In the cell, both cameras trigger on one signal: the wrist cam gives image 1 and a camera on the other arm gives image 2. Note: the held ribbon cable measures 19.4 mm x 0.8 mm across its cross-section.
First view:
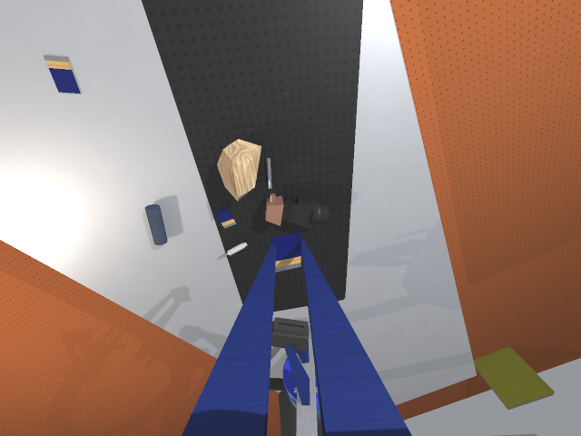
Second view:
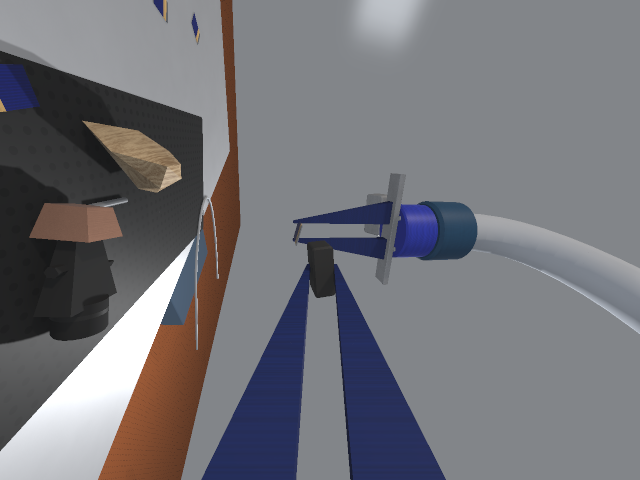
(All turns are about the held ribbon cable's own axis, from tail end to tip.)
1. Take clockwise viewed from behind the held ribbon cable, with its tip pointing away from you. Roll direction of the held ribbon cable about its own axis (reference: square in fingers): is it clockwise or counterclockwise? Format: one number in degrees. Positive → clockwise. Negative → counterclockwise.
-14
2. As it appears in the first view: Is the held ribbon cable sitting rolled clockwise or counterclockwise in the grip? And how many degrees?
counterclockwise, 14°
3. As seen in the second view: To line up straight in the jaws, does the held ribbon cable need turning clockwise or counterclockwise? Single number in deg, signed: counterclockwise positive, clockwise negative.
14
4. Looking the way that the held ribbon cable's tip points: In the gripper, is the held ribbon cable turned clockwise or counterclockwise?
counterclockwise
